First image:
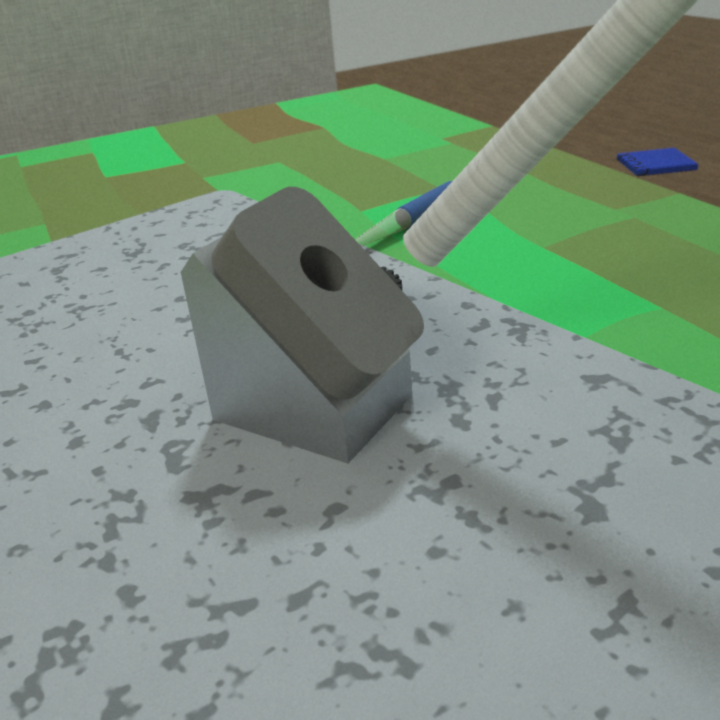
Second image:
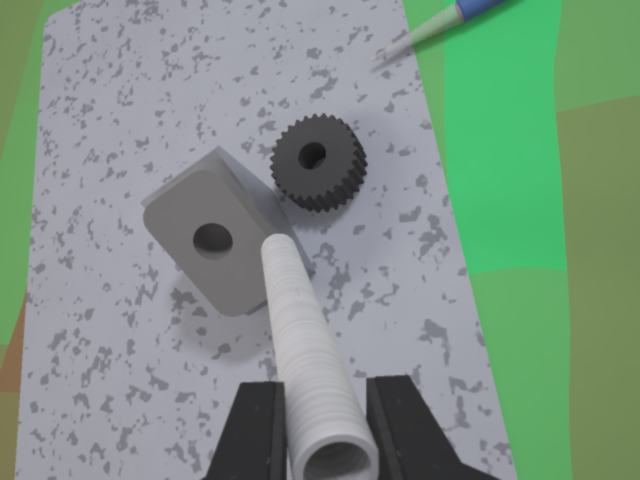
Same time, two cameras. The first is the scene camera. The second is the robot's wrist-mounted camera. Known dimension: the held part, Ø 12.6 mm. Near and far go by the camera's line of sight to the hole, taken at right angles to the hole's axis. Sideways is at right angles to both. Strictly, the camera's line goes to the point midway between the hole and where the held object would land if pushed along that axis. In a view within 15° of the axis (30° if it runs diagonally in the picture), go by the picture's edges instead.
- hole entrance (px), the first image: (324, 268)
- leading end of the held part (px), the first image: (421, 249)
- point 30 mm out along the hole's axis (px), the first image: (384, 198)
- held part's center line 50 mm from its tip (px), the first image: (549, 114)
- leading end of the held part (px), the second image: (278, 250)
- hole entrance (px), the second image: (212, 241)
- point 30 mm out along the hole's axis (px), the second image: (198, 274)
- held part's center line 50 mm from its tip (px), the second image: (292, 301)
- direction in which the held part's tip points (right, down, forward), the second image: [-0.15, -0.24, 0.96]
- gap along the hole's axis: 12 mm
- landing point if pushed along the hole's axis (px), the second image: (279, 239)
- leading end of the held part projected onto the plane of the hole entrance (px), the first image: (397, 273)
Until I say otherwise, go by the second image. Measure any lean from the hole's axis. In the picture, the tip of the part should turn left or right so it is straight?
right
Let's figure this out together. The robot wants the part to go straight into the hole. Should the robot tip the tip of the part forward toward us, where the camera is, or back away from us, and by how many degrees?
Forward toward us, 7 degrees.
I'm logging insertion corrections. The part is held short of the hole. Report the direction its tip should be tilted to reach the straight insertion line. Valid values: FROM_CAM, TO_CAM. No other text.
TO_CAM
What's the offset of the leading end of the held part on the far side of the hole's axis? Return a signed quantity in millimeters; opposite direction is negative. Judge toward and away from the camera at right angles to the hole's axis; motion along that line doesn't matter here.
-8
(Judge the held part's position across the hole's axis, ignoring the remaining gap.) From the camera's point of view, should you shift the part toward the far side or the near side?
The far side
